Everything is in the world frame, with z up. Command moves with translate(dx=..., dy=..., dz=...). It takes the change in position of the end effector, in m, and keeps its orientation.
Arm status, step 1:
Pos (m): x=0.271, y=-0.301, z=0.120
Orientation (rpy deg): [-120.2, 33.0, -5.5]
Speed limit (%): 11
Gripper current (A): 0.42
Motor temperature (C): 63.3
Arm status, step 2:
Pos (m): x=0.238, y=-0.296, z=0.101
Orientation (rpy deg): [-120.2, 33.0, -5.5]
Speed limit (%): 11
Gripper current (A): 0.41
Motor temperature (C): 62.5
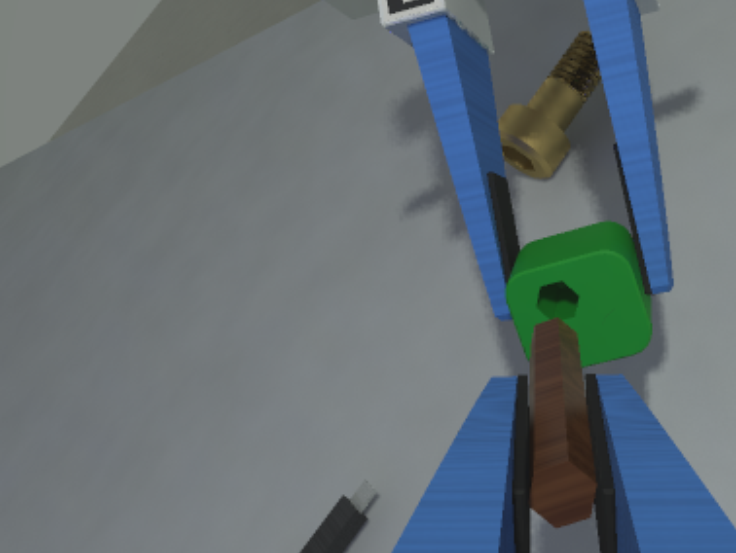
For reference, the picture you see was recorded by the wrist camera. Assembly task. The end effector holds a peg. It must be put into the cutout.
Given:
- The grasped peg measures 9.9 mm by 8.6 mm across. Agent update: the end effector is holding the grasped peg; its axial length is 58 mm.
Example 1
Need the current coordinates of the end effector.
x=0.238, y=-0.296, z=0.101
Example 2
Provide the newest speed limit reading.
11%
